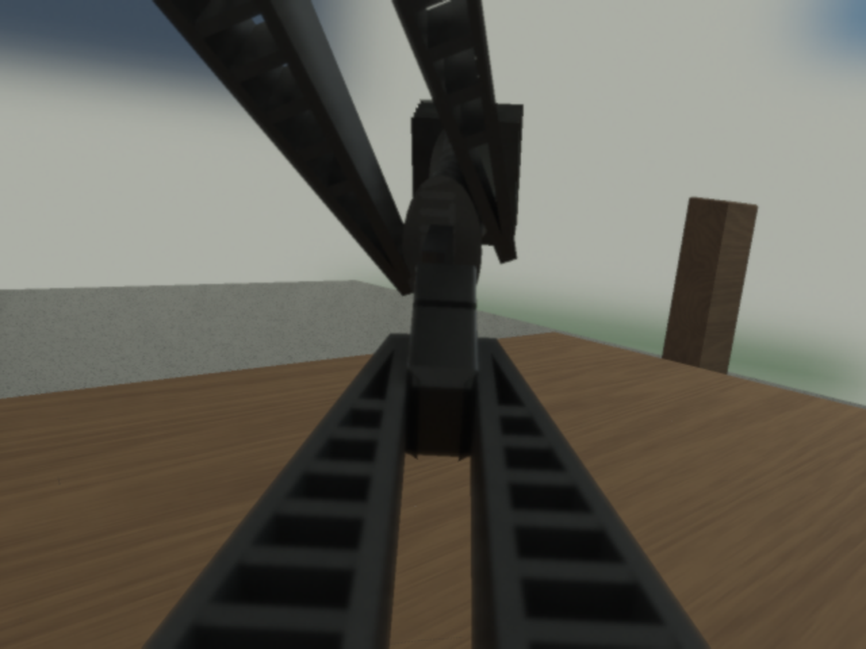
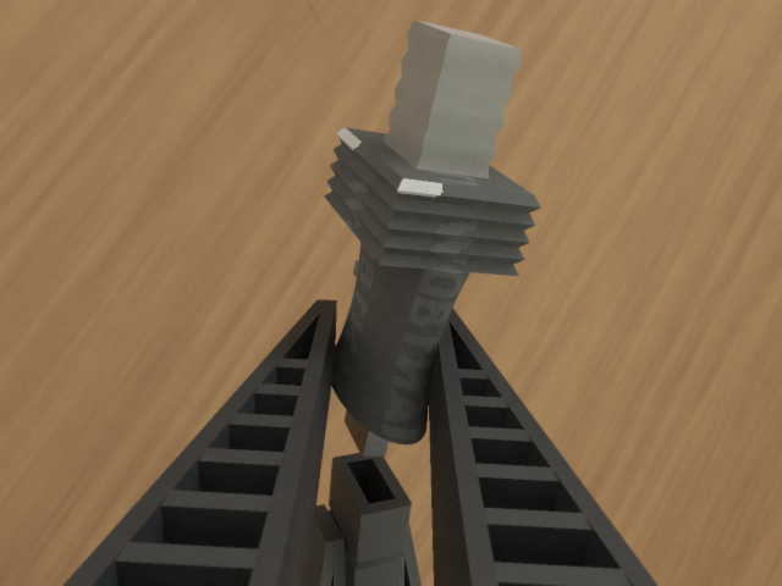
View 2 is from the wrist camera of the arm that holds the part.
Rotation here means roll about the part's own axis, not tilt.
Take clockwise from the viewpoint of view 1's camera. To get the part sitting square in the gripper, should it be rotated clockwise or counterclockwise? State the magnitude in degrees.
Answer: 20.8 degrees counterclockwise

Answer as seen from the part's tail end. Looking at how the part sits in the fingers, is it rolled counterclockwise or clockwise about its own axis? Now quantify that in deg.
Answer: 20.8 degrees counterclockwise

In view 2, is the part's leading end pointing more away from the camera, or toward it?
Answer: away

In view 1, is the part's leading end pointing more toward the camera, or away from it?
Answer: toward
